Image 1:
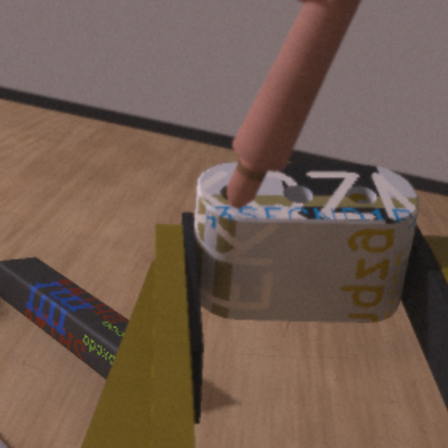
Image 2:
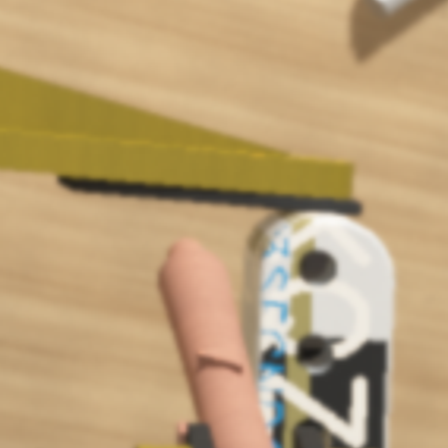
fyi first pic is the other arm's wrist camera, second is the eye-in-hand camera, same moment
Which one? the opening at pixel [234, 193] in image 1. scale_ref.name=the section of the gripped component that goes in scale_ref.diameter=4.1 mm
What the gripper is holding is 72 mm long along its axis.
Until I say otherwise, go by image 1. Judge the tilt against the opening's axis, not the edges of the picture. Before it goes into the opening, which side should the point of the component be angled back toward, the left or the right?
It should be angled back toward the right.

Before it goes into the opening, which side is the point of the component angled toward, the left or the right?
It's angled toward the left.

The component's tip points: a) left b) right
a

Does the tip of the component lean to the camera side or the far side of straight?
It leans to the camera side, by 7.2°.

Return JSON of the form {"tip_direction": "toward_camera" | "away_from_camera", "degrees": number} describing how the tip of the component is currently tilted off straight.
{"tip_direction": "toward_camera", "degrees": 7.2}

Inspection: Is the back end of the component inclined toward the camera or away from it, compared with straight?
The back end is inclined 7.2° away from the camera.

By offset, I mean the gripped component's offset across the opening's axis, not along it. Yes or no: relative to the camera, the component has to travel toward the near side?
No

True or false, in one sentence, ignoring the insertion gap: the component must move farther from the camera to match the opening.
True, it must move farther from the camera.
